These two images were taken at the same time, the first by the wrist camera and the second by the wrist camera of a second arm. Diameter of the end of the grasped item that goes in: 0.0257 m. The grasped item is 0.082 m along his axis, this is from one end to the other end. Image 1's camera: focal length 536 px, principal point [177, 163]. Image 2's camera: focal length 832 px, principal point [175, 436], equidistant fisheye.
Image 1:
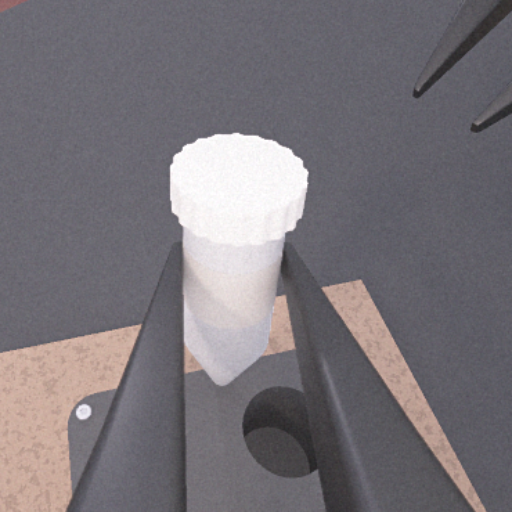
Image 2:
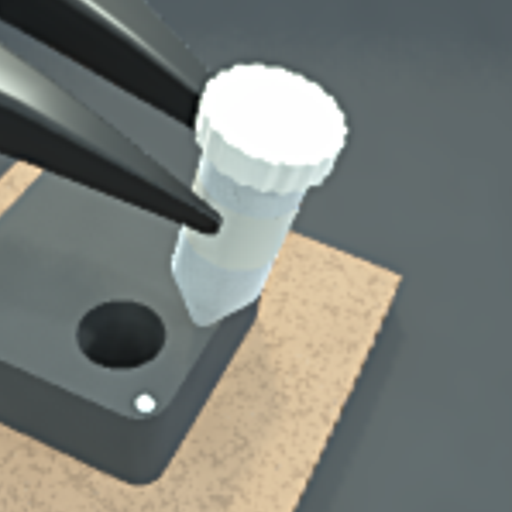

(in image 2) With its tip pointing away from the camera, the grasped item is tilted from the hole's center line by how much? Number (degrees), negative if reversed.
+6

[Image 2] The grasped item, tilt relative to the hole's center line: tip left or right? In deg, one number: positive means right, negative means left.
-7

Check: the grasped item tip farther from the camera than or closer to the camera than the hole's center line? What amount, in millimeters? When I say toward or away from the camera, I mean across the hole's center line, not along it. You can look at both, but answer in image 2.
farther, 6 mm
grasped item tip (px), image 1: [221, 376]
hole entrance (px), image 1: [285, 429]
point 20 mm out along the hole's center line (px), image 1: [295, 404]
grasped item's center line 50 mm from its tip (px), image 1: [230, 266]
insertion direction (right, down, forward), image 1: [0.01, 0.71, 0.71]
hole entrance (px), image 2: [121, 333]
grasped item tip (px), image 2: [202, 317]
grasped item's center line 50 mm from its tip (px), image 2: [241, 206]
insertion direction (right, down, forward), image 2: [-0.04, 0.54, 0.84]
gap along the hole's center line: 3 mm
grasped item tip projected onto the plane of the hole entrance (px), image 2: [201, 323]
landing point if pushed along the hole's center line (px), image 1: [221, 380]

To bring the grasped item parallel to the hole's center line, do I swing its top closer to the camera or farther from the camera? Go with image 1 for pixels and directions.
closer

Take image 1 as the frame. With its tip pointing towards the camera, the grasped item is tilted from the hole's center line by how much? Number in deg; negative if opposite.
+10

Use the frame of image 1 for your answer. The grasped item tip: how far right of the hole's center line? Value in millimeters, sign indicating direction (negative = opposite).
-23
